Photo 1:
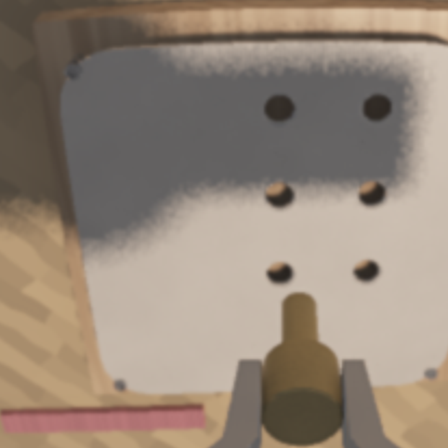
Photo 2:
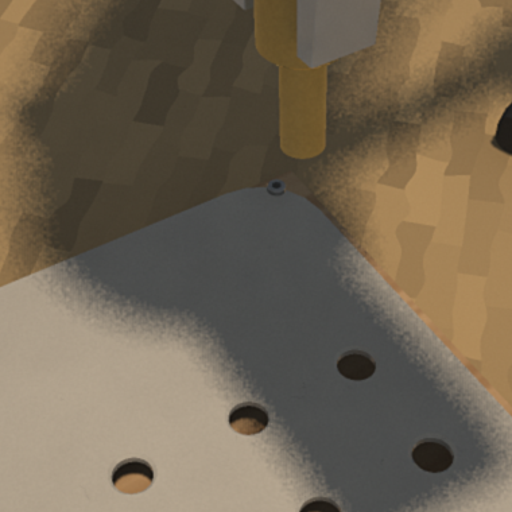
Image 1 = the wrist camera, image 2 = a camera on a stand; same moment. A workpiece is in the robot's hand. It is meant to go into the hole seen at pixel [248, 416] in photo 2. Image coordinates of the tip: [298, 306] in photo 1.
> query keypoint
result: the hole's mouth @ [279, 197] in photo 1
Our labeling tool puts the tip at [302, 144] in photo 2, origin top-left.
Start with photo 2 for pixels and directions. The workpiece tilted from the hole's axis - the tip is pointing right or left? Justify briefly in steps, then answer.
Tip at [302, 144]
10 mm back along its center line: [302, 97]
If it were straight, that would be at [304, 99]
The difference has a component of 1.9 px left
At about 5.9 px/mm, that's 1.9 / 5.9 = 0.3 mm
Its rear end leans asin(0.3 / 10) = 2° that way, so its tip points right
Answer: right
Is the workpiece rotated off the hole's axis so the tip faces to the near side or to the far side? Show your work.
Tip at [302, 144]
10 mm back along its center line: [302, 97]
If it were straight, that would be at [304, 99]
The difference has a component of 1.7 px to the far side
At about 3.73 px/mm, that's 1.7 / 3.73 = 0.5 mm
Its rear end leans asin(0.5 / 10) = 3° that way, so its tip points to the near side
Answer: near side
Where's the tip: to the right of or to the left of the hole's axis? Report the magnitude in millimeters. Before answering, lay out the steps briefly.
Tip at [302, 144], hole at [248, 416]
Gap along the axis ≈ 73.9 mm
Pushed straight in, it lands at [292, 396]
Its miss has a component of 43.1 px right
Scale that way ≈ 4.48 px/mm
Offset = 43.1 / 4.48 = 9.6 mm
Answer: 9.6 mm right
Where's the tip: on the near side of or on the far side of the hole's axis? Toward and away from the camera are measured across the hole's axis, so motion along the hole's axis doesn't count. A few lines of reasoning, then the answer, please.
Photo 2: tip at [302, 144], hole at [248, 416]
Photo 1: tip at [298, 306], hole at [279, 197]
Let g be the gap along the axis, d the offset away from photo 2's camera, and s the offset to the right in photo 2
s ≈ 9.6 mm
In photo 2 it looks 47.6 mm out along the axis: 0.58 g + 0.81 d - 0.03 s = 47.6
In photo 1 it looks 24.5 mm out along the axis: 0.46 g - 0.55 d - 0.69 s = 24.5
Solving: g = 74.5 mm, d = 5.7 mm
Answer: far side
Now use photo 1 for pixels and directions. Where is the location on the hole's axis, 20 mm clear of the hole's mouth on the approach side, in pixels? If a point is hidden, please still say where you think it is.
[283, 229]
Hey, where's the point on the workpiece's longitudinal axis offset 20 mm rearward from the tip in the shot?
[300, 364]
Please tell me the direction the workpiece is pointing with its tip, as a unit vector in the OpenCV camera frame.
[0.00, -0.62, 0.78]
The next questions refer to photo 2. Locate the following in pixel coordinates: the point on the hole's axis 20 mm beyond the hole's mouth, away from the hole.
[248, 359]
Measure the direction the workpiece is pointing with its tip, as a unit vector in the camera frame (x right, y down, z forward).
[0.04, 0.69, 0.72]
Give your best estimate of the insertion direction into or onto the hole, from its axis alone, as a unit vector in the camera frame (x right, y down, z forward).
[0.01, 0.66, 0.75]
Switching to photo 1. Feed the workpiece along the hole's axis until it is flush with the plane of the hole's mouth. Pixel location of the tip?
[280, 164]
